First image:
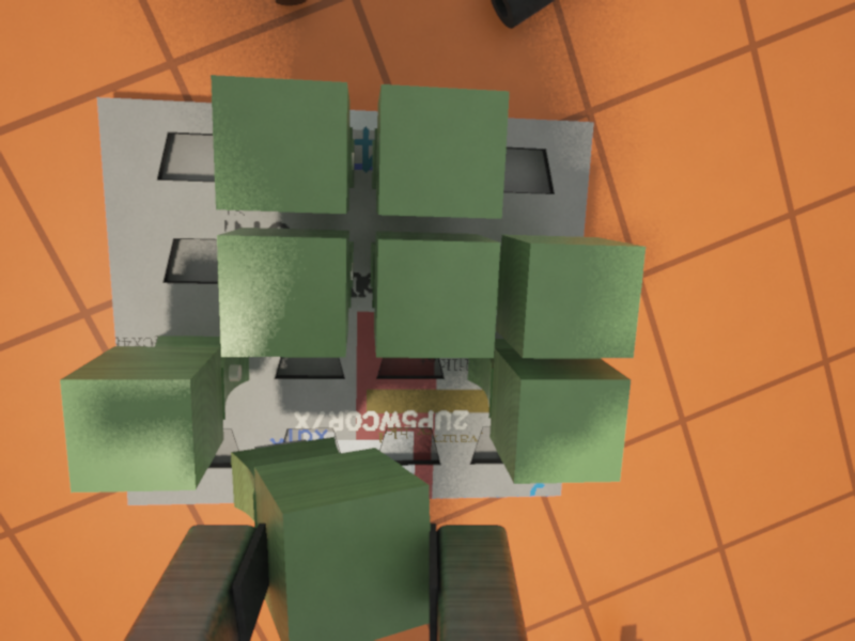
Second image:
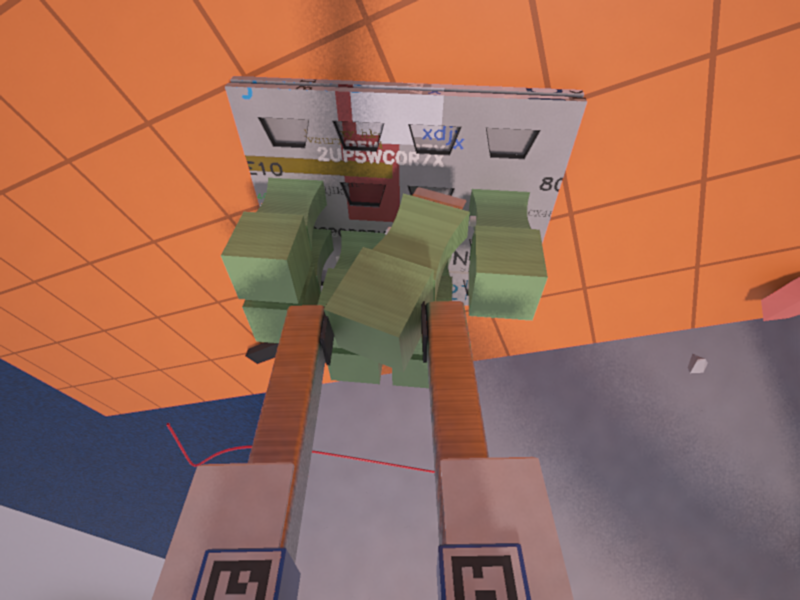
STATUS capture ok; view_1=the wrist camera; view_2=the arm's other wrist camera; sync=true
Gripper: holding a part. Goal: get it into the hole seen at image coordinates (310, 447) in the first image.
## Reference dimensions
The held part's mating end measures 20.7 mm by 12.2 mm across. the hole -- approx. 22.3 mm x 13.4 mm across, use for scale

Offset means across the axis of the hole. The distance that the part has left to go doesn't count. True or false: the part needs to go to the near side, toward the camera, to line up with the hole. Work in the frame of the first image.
False

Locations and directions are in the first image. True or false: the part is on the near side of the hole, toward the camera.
True

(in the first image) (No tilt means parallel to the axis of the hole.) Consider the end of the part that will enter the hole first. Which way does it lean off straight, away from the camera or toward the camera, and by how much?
Away from the camera, 14°

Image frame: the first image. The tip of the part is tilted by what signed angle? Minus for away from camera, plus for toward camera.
-14°

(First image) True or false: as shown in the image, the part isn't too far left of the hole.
False

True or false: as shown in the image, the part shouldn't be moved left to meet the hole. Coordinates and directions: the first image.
True

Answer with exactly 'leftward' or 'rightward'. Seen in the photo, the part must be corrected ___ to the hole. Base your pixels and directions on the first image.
rightward

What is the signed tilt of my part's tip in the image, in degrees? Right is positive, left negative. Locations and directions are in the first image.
-17°

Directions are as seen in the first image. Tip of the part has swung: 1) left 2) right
1

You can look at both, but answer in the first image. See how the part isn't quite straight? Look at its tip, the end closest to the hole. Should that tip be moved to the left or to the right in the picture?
Right
